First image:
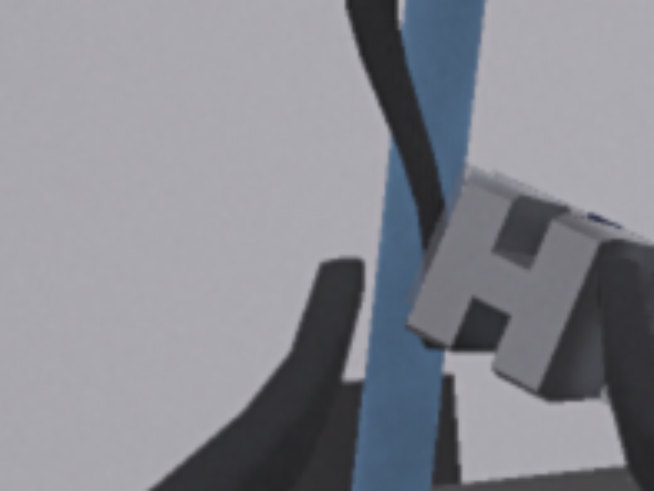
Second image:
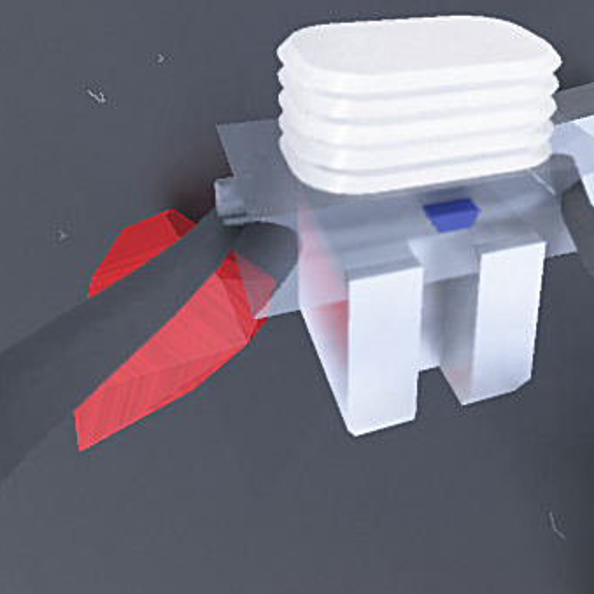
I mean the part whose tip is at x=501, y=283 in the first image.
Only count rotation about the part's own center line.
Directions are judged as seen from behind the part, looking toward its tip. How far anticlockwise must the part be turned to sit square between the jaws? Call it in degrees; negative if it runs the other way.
-23
